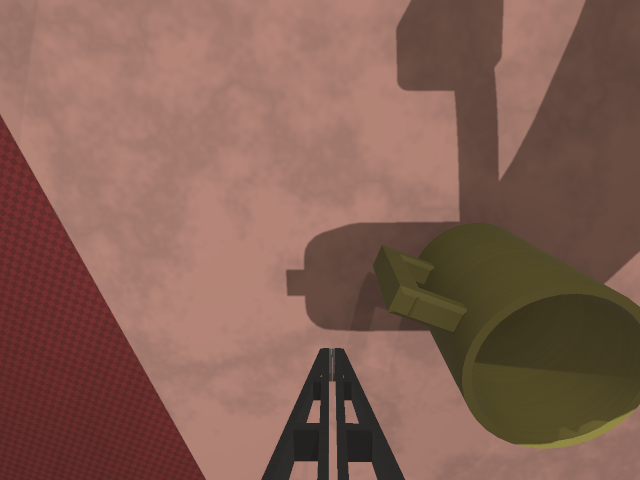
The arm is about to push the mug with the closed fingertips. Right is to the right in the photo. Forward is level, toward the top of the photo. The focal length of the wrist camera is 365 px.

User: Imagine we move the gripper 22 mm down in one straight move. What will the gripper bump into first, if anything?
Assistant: Nothing

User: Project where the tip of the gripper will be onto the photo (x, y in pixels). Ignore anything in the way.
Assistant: (331, 325)
